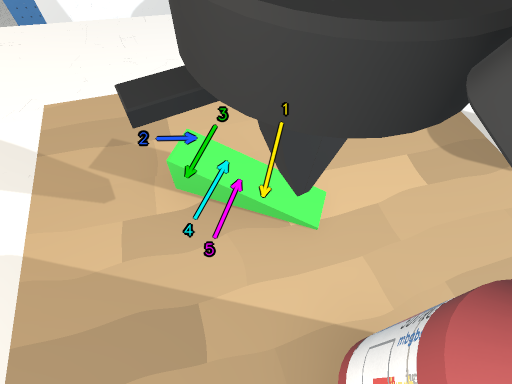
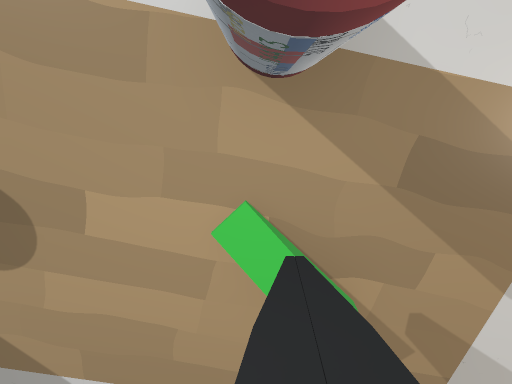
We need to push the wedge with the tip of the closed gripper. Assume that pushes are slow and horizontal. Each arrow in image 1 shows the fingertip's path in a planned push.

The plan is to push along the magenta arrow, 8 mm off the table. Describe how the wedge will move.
It slides, and turns counterclockwise by about 30° (seen from above).
